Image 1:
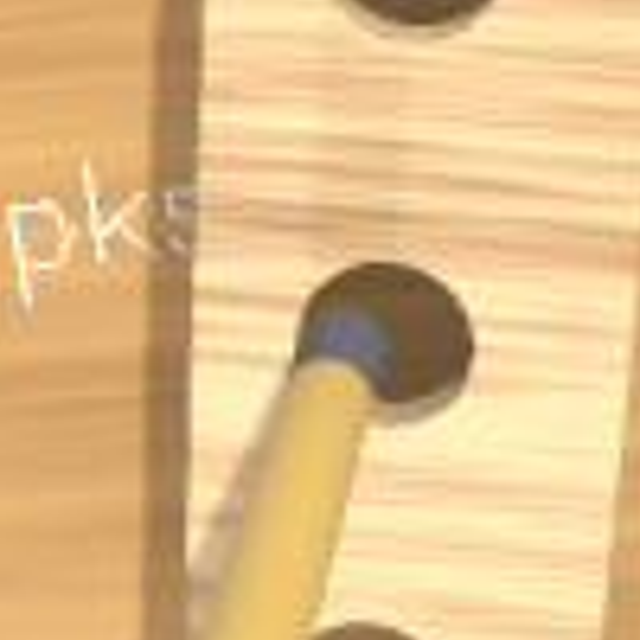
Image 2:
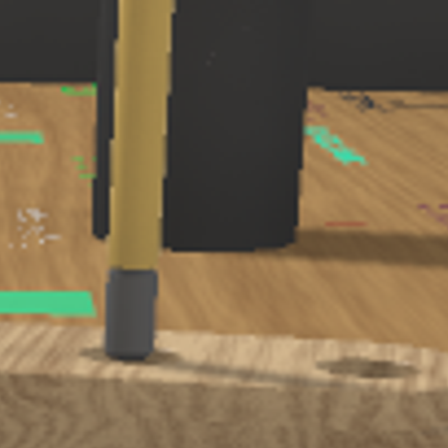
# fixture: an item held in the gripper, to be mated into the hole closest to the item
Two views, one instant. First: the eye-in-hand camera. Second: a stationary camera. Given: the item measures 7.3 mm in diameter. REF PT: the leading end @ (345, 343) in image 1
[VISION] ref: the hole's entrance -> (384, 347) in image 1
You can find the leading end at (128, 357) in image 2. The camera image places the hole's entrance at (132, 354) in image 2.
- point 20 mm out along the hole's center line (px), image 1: (358, 444)

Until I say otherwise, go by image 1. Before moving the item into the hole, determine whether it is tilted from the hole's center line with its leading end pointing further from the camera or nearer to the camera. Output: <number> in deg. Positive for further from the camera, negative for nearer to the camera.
0
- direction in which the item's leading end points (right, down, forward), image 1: [0.00, -0.47, 0.88]
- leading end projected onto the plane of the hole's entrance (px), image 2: (128, 358)
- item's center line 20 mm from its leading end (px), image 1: (315, 439)

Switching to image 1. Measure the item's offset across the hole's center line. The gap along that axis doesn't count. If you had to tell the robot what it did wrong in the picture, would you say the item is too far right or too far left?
I'd say it's too far left.

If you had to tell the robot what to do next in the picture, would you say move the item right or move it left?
I'd say move it right.
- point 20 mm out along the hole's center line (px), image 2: (139, 212)
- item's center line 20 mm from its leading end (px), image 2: (135, 214)
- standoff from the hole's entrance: 0 mm
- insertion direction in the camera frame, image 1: [0.00, -0.47, 0.88]
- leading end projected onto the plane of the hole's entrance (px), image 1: (345, 342)
